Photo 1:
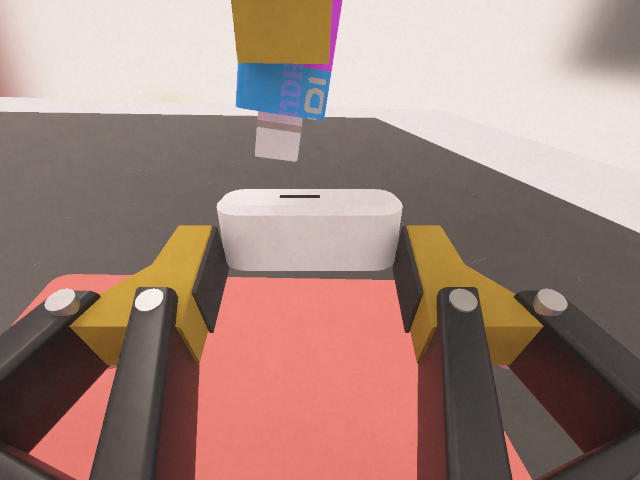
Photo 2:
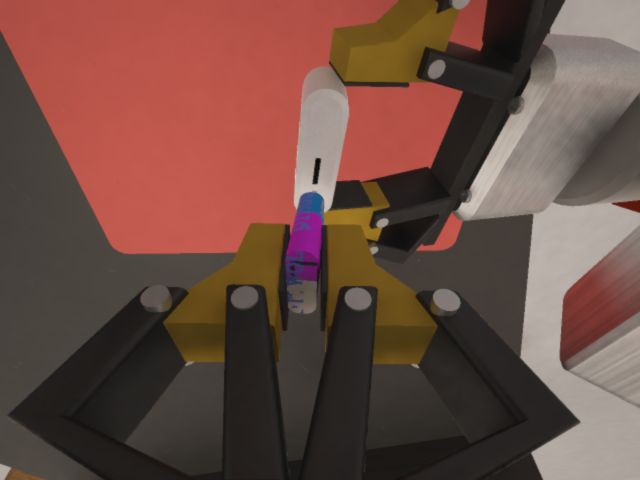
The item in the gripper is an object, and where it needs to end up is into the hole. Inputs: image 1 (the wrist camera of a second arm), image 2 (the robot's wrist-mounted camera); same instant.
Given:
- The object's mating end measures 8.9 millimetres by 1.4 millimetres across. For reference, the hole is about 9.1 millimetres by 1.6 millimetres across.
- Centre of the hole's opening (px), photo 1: [299, 196]
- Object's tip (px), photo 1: [276, 158]
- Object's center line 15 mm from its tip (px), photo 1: [284, 81]
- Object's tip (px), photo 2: [314, 204]
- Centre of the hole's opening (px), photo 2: [316, 171]
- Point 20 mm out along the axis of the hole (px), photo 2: [317, 219]
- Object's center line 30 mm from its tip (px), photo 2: [302, 278]
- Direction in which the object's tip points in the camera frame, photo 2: [0.07, -0.60, 0.80]
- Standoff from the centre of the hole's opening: 8.7 mm
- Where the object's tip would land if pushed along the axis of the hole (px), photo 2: [314, 185]
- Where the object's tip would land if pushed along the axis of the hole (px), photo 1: [278, 196]

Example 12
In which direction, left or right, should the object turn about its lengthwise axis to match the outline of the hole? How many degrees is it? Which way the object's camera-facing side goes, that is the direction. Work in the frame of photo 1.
Left, 6 degrees

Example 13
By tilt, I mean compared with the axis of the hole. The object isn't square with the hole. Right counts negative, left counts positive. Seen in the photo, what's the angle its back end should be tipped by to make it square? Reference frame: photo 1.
10°

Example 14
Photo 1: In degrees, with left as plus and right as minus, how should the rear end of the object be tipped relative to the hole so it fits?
+10°

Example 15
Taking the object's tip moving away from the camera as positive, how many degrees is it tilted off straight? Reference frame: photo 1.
-5°

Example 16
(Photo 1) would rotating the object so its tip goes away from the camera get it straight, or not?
yes

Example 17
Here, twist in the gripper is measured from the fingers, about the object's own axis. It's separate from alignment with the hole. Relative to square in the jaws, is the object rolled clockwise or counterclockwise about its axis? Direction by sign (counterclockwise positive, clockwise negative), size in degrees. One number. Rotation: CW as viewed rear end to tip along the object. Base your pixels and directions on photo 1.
0

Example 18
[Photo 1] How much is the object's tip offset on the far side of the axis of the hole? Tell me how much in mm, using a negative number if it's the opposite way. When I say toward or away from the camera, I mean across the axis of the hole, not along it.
0.6

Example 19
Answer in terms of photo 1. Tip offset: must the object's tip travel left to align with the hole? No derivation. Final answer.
No

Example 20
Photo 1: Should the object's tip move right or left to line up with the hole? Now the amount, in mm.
Right, 4.7 mm

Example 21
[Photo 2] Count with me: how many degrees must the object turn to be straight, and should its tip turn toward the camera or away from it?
10 degrees, toward the camera.

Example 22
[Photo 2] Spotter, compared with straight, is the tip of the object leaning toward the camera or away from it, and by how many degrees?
Away from the camera, 10°
